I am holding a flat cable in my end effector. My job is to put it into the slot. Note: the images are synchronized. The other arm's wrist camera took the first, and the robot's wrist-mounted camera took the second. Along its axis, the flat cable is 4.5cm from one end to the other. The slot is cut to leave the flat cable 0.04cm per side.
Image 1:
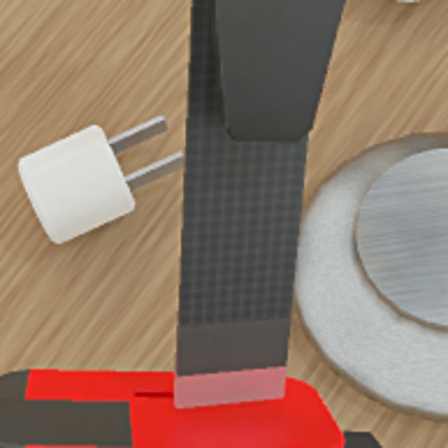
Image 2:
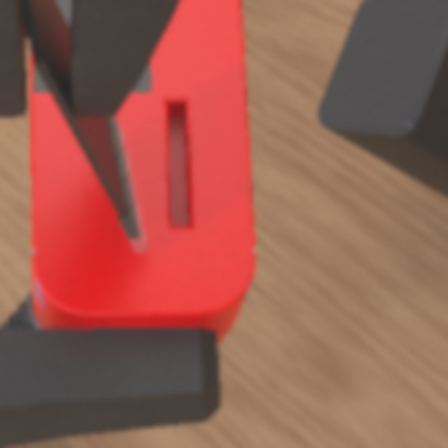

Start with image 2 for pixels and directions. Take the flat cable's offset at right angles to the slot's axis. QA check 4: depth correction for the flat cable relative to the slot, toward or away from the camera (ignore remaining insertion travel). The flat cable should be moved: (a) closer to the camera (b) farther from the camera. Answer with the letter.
b

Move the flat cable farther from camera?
Yes

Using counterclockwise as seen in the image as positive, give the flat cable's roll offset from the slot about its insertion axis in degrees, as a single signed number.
10

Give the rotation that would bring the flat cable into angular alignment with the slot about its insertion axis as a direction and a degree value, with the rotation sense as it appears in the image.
clockwise 10 deg

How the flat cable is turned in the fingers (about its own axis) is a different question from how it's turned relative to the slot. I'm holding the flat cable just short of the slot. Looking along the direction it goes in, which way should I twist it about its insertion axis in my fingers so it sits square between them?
Clockwise

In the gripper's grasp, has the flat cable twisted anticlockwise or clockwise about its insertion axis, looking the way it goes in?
Anticlockwise

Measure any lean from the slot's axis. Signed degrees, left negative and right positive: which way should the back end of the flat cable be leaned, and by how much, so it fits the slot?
+12°

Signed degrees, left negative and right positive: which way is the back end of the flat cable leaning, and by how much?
-12°

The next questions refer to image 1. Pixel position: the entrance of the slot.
[191, 394]

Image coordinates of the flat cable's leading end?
[228, 400]

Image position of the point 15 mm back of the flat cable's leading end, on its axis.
[237, 277]

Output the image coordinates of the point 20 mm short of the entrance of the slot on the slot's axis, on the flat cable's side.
[199, 222]

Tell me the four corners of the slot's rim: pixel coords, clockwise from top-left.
[135, 389], [246, 391], [249, 398], [136, 396]

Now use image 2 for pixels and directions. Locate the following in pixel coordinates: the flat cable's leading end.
[129, 192]

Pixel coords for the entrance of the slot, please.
[179, 162]

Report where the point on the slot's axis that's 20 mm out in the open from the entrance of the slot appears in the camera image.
[195, 84]

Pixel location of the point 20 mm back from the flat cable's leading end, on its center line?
[89, 115]

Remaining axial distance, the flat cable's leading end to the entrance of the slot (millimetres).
1.4 mm

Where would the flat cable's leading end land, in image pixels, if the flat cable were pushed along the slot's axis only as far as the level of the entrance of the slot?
[129, 197]

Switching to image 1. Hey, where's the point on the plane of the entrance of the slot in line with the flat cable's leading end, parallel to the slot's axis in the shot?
[228, 412]

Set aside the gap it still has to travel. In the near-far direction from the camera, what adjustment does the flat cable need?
Move it farther from the camera.

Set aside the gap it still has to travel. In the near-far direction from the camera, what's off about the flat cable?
It's too near the camera.
